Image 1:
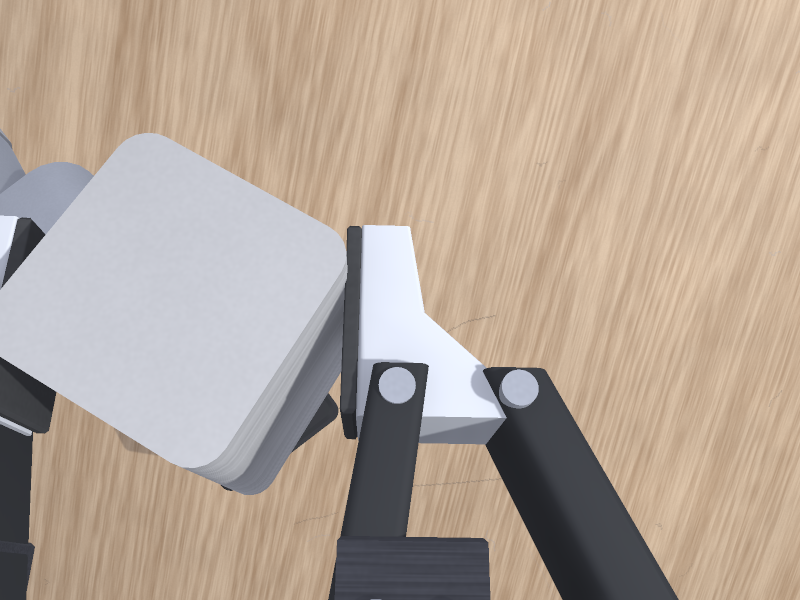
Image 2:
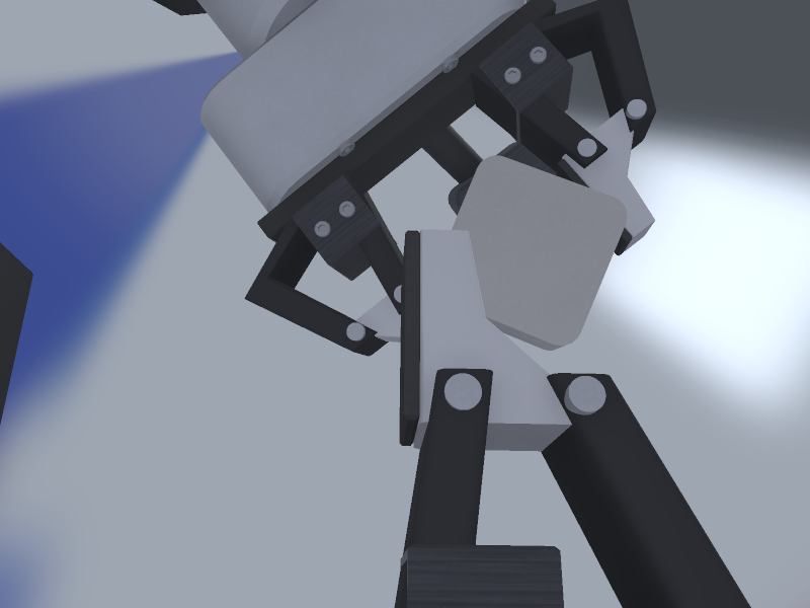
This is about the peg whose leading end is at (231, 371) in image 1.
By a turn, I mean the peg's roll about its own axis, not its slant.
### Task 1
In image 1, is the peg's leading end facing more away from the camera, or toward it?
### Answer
Away
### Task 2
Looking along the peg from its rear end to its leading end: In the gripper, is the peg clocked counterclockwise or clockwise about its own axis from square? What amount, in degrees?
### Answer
29° clockwise
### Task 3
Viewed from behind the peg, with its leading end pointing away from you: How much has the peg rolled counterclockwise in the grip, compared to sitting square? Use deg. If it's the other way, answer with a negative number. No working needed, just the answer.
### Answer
-29
